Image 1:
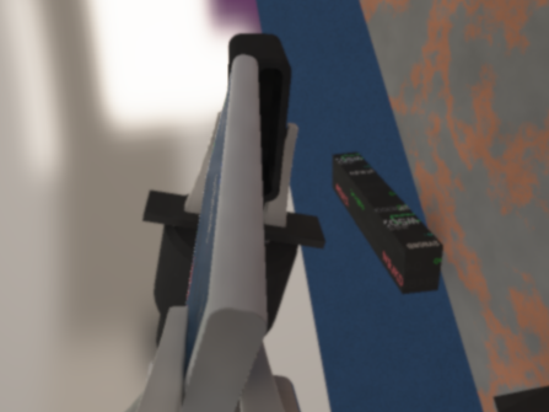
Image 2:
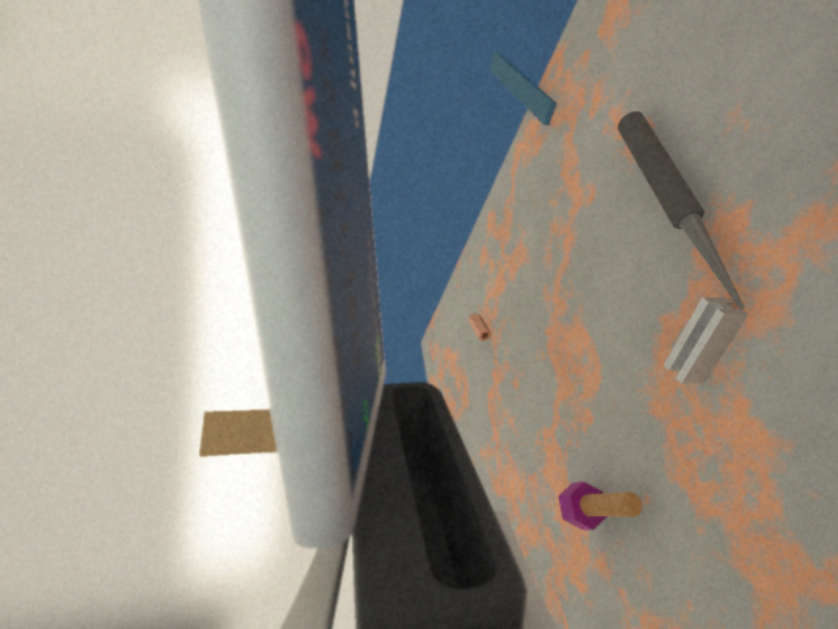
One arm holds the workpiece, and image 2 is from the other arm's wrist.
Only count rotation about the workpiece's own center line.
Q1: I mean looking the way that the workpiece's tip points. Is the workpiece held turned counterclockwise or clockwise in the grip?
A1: clockwise

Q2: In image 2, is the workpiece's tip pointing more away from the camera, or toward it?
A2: away

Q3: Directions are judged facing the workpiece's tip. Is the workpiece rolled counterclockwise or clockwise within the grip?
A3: counterclockwise

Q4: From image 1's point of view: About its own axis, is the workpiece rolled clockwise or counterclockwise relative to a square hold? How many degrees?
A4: clockwise, 11°

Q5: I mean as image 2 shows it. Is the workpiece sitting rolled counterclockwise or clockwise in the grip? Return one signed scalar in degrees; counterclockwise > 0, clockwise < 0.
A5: -11
